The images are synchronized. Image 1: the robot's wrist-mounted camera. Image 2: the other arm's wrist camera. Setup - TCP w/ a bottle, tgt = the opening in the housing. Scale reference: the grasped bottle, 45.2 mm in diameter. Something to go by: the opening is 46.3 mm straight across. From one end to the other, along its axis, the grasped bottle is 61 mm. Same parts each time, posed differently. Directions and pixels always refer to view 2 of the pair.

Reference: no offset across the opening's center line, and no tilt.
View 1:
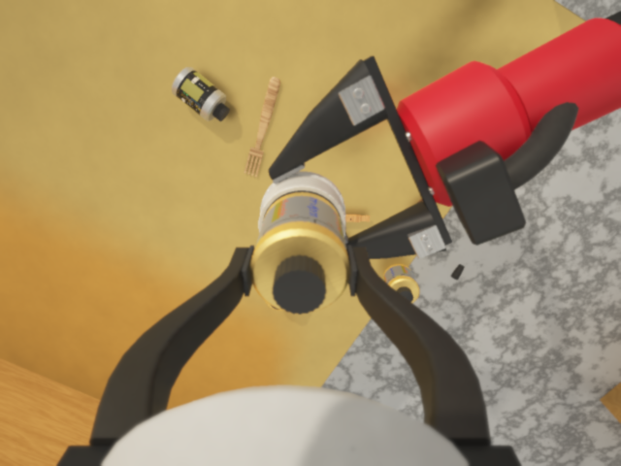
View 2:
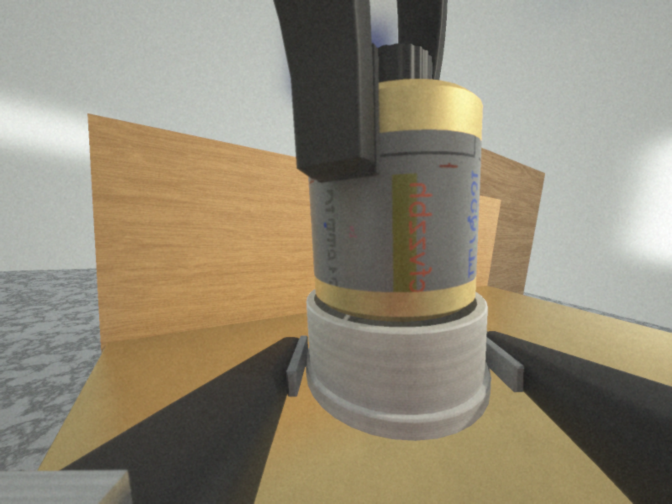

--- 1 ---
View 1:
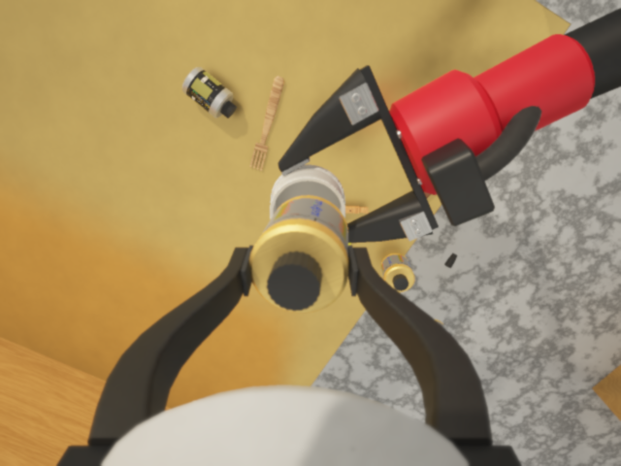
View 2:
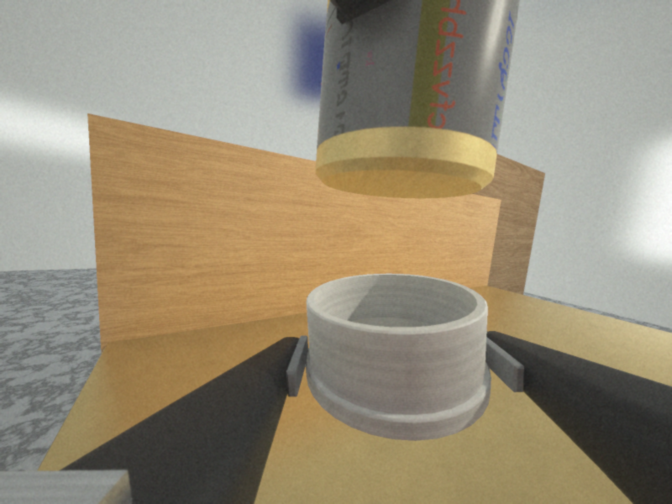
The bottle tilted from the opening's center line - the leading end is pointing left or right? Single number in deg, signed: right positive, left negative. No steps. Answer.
-7
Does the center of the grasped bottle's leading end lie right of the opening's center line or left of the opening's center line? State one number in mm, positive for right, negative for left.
2.1
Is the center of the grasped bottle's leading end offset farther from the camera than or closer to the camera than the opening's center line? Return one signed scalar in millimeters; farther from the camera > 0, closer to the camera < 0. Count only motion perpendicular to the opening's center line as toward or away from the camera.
-1.9
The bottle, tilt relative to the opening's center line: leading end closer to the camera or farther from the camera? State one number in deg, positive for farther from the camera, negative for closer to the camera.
-4
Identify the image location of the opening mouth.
[389, 293]
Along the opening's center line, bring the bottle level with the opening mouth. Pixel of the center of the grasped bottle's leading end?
[397, 295]

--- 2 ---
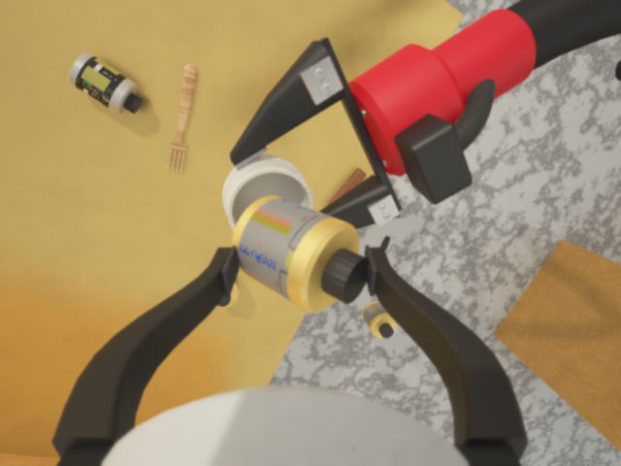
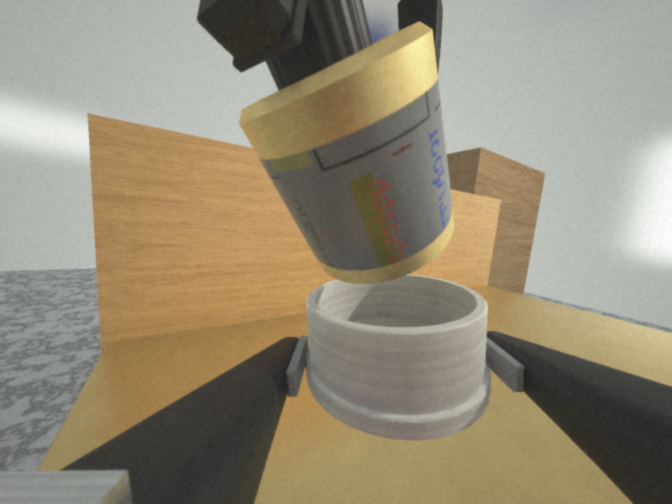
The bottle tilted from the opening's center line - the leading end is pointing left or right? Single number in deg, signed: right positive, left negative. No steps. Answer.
14
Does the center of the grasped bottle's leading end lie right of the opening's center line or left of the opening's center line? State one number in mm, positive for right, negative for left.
-2.5
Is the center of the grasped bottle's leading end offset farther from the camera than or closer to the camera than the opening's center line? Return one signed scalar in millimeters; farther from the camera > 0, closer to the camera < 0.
10.7
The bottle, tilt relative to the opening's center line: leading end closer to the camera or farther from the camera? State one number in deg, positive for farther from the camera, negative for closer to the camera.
32
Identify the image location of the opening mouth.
[389, 293]
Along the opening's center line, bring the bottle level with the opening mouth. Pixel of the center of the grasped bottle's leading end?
[381, 283]

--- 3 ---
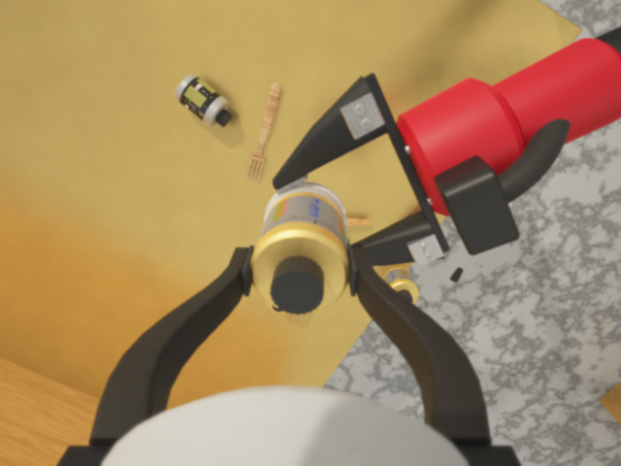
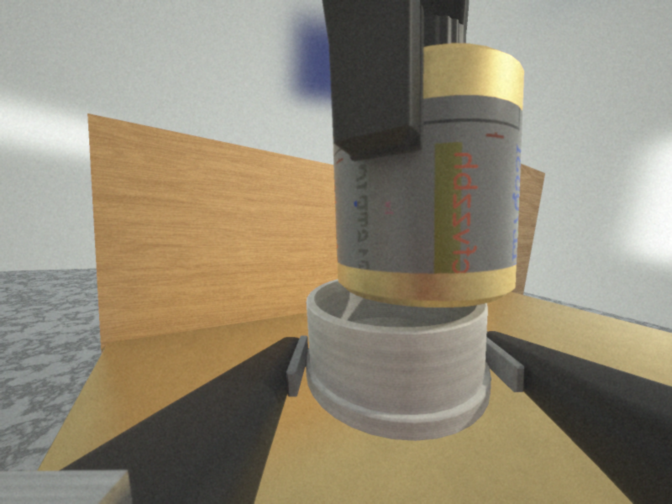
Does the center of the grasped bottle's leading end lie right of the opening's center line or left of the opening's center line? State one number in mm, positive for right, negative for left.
7.8
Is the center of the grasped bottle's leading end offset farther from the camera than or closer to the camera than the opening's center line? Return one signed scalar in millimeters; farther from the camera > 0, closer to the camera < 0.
-2.4
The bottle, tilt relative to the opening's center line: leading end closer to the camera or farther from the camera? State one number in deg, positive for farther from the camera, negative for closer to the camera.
-3
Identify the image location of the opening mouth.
[389, 293]
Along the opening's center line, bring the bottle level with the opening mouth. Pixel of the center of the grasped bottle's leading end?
[417, 296]

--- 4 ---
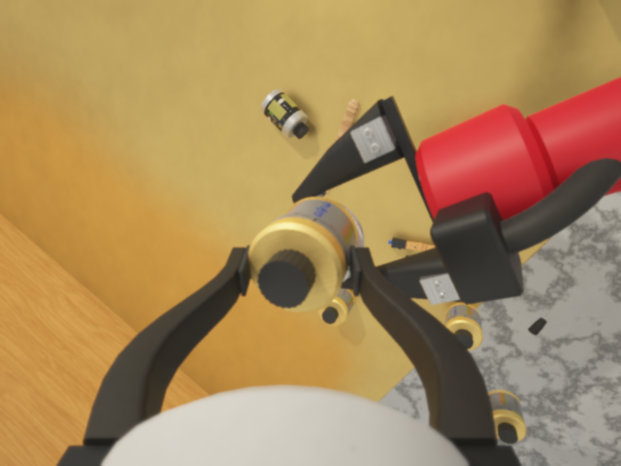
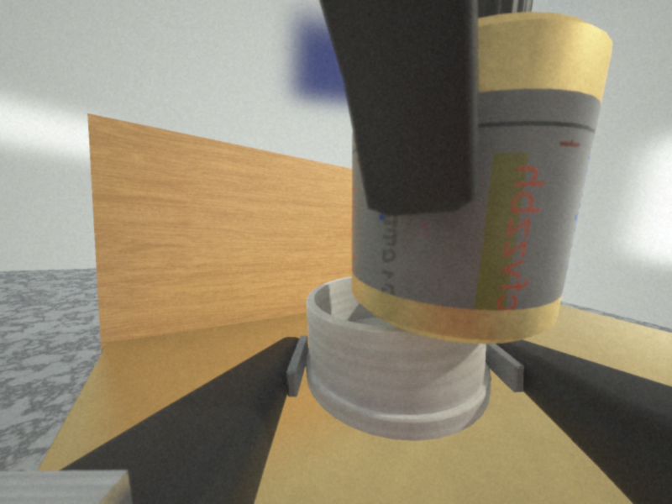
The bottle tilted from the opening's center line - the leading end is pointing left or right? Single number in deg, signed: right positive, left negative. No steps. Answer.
-3
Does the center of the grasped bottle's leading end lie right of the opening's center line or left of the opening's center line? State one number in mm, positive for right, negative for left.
13.2
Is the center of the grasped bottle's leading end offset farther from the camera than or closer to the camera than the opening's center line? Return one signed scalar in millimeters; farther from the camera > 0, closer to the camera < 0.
-7.7
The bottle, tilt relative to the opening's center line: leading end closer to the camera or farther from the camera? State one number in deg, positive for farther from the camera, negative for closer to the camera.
3
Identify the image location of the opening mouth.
[389, 293]
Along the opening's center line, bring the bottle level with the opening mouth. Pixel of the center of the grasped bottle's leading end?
[439, 304]

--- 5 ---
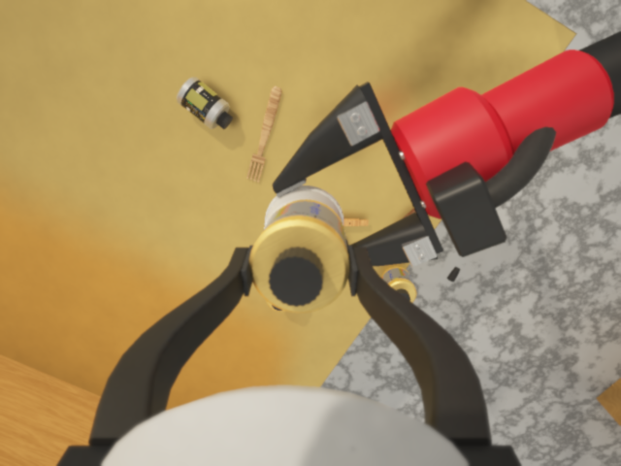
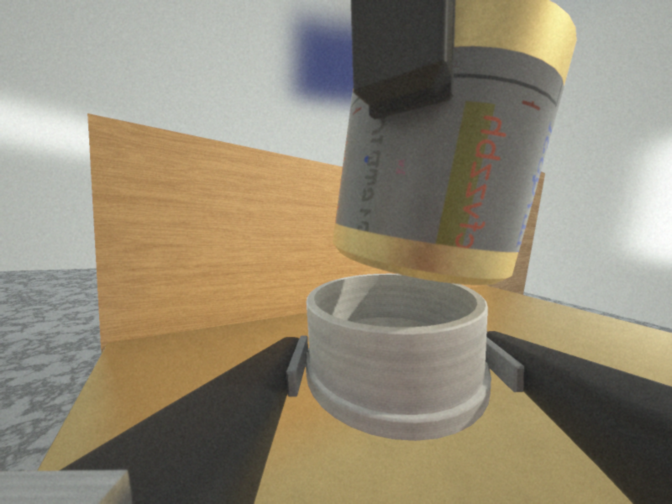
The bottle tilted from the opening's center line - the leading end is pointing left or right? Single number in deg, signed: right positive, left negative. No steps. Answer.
-10
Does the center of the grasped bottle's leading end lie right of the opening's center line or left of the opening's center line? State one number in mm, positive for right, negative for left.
6.4
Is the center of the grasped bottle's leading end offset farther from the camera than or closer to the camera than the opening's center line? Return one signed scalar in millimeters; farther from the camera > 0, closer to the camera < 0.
-3.7
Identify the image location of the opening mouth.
[389, 293]
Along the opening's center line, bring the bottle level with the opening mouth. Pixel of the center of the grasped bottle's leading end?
[412, 298]
